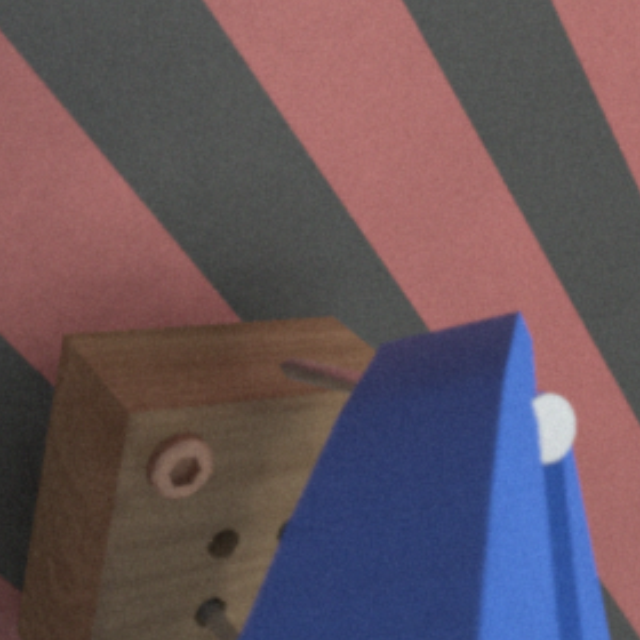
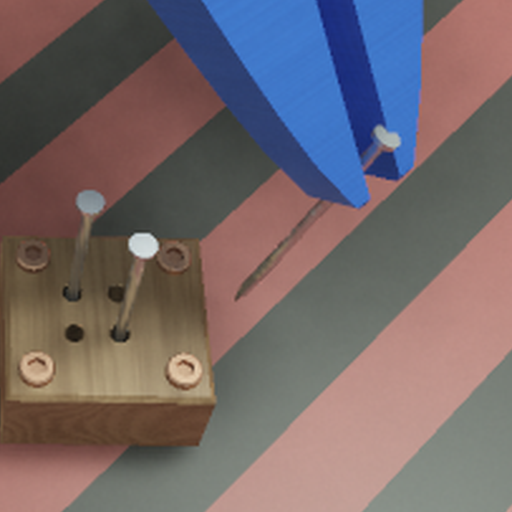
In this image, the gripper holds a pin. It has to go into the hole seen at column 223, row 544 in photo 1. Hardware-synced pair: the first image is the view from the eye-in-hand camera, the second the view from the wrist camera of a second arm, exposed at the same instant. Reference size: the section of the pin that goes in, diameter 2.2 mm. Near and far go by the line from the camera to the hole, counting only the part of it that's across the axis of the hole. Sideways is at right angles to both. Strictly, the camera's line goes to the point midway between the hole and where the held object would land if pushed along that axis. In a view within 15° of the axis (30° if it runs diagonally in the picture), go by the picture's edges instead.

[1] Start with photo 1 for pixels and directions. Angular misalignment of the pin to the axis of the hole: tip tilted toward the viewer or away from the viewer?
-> Away
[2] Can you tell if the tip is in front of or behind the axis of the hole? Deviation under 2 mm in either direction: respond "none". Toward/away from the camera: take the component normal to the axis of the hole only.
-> In front
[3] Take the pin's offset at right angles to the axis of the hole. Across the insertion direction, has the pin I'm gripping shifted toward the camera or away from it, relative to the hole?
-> It has shifted toward the camera.
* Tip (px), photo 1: [279, 365]
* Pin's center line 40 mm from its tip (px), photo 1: [490, 414]
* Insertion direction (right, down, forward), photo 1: [-0.59, -0.31, 0.74]
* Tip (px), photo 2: [235, 300]
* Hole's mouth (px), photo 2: [117, 293]
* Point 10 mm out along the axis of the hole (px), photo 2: [124, 266]
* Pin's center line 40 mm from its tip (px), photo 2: [360, 165]
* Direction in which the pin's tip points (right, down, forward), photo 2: [-0.34, 0.58, 0.74]
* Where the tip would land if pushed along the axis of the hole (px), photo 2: [233, 303]
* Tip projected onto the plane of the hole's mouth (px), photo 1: [274, 360]
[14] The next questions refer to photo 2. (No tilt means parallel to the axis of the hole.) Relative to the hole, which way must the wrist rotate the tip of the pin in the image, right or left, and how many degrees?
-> Right, 17 degrees
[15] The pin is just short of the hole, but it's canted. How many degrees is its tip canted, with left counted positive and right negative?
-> +17°
